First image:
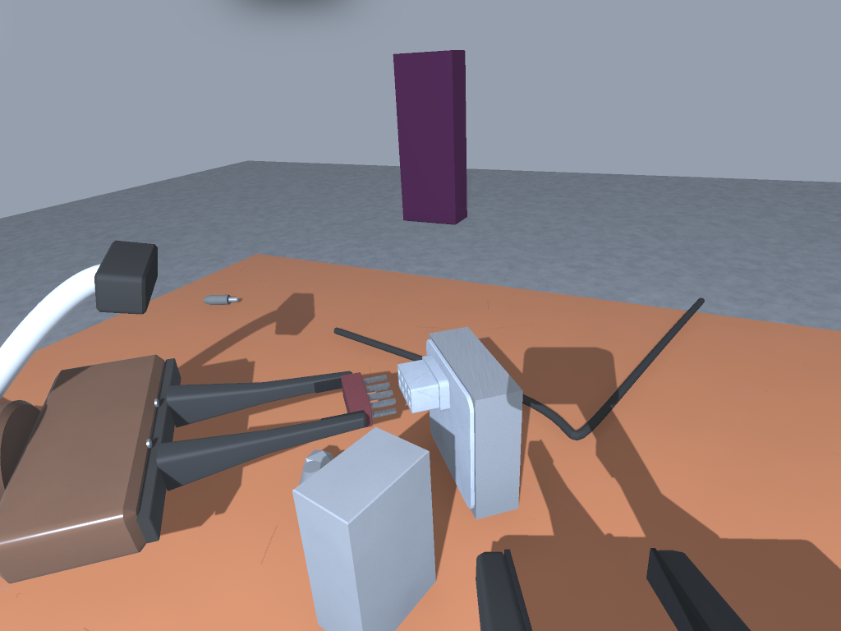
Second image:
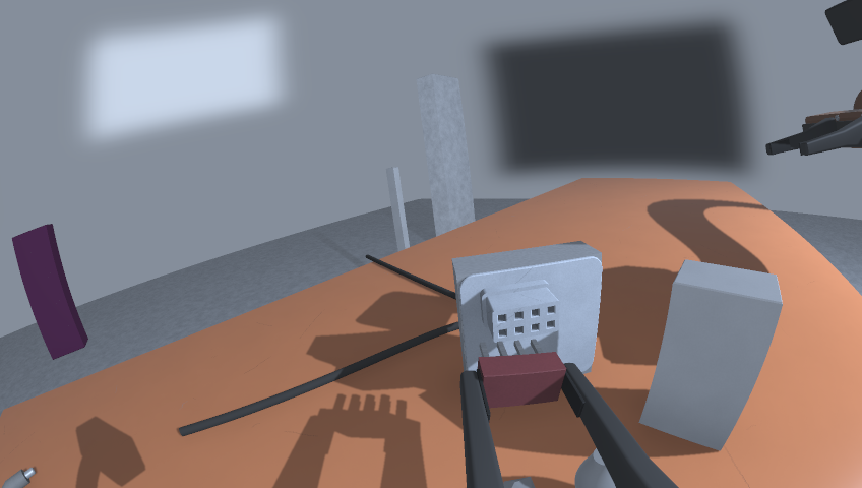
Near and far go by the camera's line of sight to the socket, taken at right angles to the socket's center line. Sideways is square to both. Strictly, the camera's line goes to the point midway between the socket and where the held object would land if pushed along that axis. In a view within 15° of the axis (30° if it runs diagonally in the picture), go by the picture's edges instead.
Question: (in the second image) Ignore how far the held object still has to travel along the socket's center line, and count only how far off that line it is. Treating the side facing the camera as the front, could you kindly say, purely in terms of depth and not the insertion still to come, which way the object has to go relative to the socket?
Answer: Toward the front
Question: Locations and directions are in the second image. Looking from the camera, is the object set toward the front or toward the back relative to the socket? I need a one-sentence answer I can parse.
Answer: It is set toward the back.
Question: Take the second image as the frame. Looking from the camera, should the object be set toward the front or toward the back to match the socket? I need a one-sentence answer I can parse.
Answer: It should be set toward the front.
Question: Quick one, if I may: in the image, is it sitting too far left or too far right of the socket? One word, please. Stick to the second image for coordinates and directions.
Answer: left
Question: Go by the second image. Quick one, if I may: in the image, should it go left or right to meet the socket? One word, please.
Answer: right
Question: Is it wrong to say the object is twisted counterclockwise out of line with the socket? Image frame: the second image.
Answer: Yes
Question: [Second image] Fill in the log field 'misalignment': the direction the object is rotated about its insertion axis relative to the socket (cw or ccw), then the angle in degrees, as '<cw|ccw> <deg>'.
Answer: cw 7.6
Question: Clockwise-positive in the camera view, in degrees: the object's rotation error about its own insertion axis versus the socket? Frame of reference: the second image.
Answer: 7.6°
